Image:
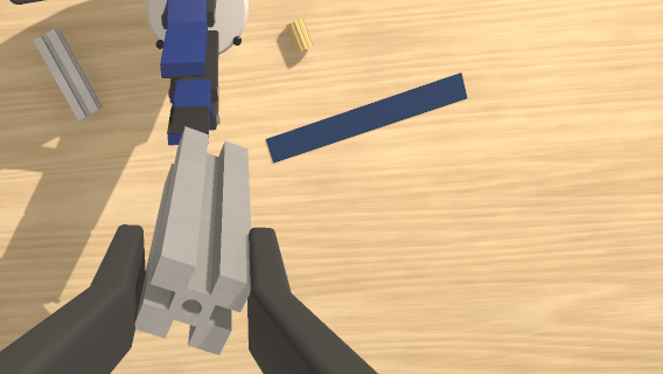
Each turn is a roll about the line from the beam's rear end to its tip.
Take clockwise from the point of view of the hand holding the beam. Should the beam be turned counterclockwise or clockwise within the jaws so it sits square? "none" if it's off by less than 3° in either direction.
counterclockwise
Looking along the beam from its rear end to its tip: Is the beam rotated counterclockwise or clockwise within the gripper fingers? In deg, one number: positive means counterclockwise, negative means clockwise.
-20
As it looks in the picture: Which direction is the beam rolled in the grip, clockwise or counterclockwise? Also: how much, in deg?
20° clockwise
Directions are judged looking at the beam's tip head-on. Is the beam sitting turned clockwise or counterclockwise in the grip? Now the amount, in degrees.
20° counterclockwise
